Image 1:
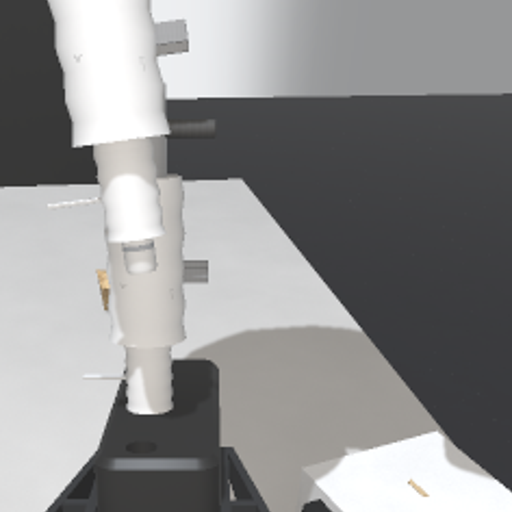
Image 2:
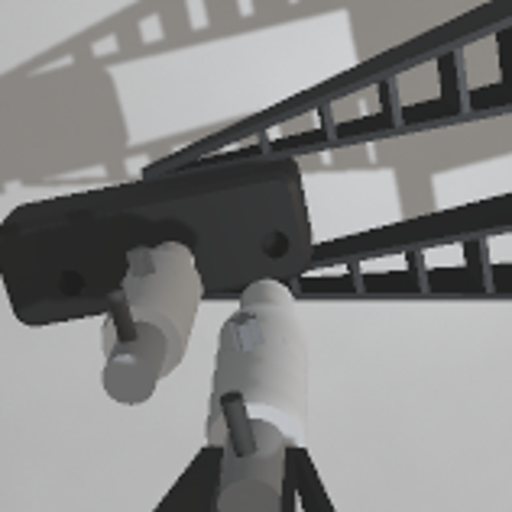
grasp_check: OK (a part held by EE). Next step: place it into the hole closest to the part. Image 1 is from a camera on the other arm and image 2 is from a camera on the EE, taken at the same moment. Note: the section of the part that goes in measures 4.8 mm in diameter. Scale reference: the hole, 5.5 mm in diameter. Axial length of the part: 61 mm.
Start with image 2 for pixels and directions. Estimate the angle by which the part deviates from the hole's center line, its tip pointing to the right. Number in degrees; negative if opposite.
-1
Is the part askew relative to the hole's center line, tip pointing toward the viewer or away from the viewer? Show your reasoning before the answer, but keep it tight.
If it were straight, the part would be seen about 20° from end-on
It's seen about 27° from end-on
Its back end leans 27 - 20 = 7° away from the viewer, so its tip points toward the viewer
So: Toward
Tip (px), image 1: (142, 271)
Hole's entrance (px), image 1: (141, 447)
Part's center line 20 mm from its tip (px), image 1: (120, 131)
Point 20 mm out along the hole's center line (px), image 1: (137, 331)
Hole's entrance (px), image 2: (275, 244)
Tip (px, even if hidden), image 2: (268, 290)
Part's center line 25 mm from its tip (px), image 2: (262, 364)
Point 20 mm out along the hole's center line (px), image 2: (270, 278)
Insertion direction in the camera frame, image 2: [0.03, -0.49, 0.87]
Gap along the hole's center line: 29.4 mm
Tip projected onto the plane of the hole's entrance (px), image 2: (275, 238)
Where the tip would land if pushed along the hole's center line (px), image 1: (148, 448)
